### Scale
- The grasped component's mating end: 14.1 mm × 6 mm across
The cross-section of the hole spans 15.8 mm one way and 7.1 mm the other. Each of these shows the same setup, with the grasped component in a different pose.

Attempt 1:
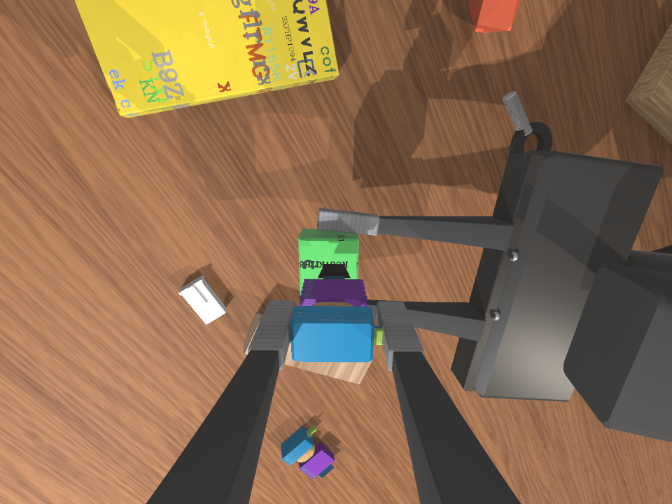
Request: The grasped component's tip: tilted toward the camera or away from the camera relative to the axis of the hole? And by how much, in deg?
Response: 0.0°
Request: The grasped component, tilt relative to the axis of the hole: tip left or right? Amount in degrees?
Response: 0.0°
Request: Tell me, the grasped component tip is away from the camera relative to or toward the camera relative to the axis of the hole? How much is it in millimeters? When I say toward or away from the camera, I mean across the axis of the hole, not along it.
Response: 0.0 mm
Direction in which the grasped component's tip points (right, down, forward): [0.01, -0.31, 0.95]

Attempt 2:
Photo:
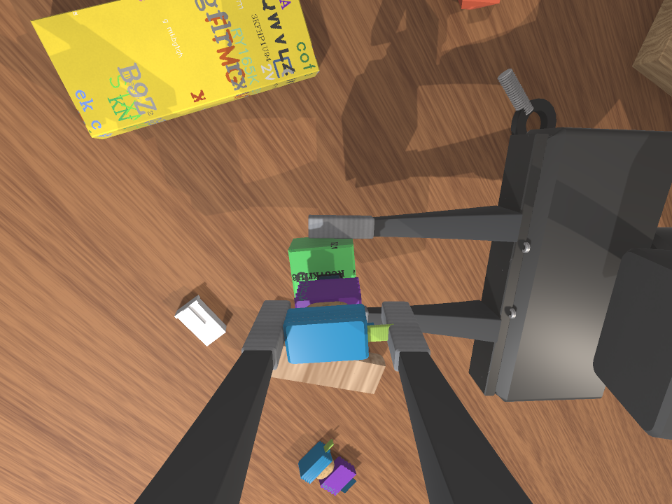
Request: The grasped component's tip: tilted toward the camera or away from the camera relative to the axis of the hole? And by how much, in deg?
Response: 0.0°
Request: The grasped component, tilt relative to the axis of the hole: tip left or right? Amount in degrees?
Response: 0.0°
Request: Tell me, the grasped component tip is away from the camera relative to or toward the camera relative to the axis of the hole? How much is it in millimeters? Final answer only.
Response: 0.0 mm
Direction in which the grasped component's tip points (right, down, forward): [0.01, -0.31, 0.95]

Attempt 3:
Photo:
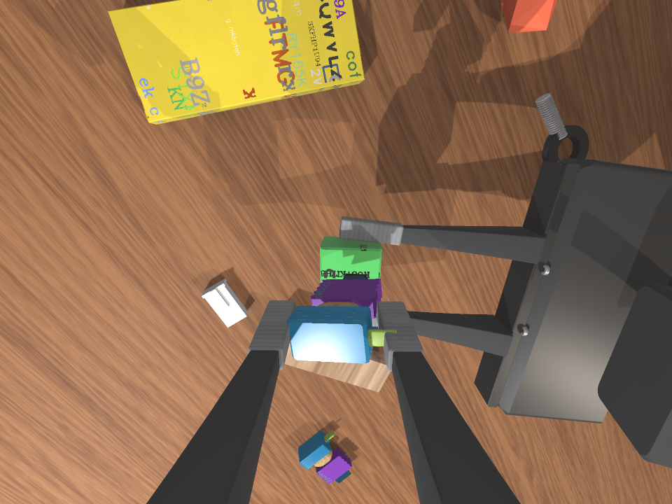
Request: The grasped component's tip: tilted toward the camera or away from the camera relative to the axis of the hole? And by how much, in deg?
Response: Toward, 0.8°
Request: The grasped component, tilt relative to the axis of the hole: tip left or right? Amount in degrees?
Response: Right, 9.6°
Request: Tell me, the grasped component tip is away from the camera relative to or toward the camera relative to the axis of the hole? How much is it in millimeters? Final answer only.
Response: Toward, 4.0 mm
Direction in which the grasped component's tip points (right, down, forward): [0.24, -0.31, 0.92]

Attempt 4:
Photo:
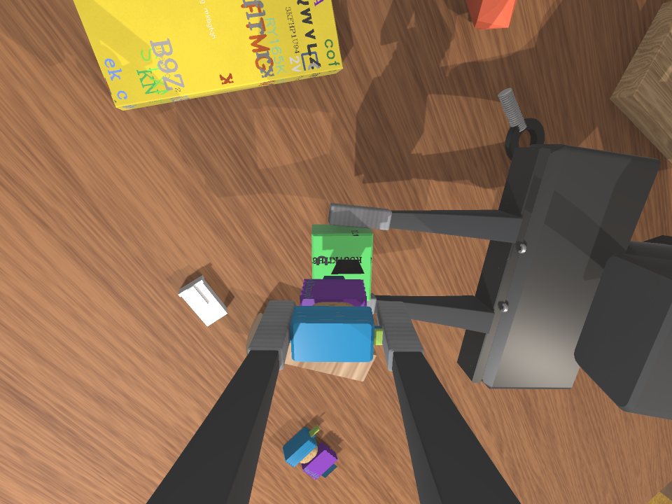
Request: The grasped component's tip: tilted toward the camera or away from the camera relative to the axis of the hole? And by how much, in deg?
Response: Away, 0.8°
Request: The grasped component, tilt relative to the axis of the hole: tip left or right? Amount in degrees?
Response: Right, 3.6°
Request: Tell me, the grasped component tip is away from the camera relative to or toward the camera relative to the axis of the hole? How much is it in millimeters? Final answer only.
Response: Away, 1.5 mm
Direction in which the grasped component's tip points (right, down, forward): [0.01, -0.31, 0.95]

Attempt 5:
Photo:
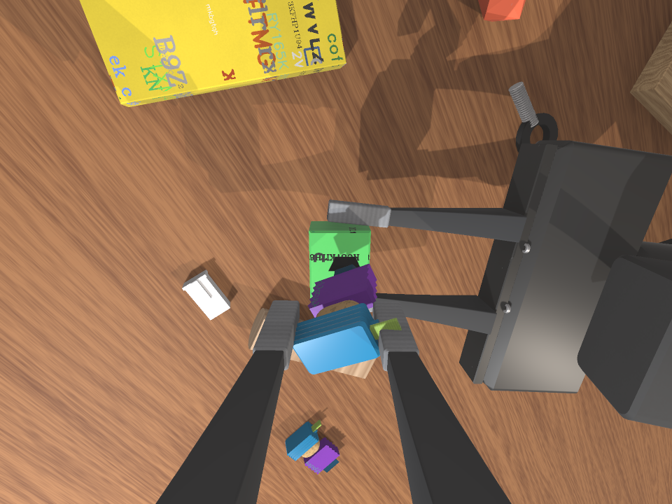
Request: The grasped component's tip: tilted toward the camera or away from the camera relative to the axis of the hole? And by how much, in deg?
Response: Toward, 8.1°
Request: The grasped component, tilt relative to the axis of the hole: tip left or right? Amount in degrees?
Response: Right, 7.7°
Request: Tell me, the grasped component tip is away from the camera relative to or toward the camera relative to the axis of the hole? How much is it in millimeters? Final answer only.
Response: Toward, 0.4 mm
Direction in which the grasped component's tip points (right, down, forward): [0.11, -0.46, 0.88]

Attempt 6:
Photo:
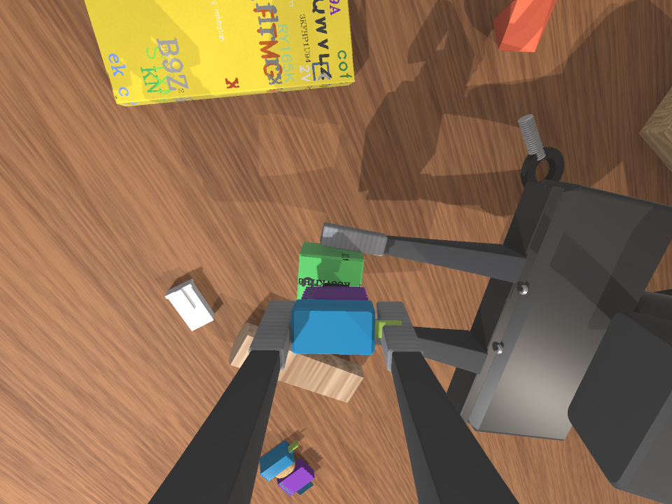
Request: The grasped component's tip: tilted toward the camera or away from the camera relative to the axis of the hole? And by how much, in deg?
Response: Away, 10.0°
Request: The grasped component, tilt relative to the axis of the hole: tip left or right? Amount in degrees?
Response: Right, 0.8°
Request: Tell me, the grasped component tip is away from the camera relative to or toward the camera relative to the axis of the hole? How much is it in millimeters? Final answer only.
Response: Toward, 0.2 mm
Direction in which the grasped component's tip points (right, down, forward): [0.02, -0.14, 0.99]

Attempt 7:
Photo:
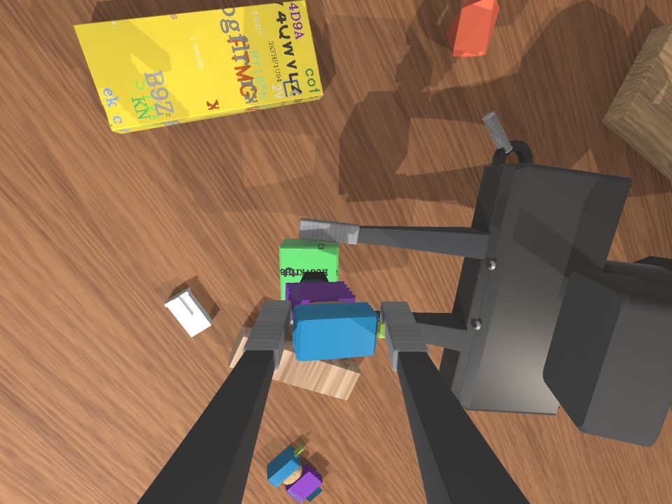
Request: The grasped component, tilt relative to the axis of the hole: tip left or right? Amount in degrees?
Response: Left, 13.8°
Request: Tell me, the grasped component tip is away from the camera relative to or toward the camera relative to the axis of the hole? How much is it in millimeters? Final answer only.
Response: Toward, 1.9 mm
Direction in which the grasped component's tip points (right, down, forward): [-0.24, -0.24, 0.94]
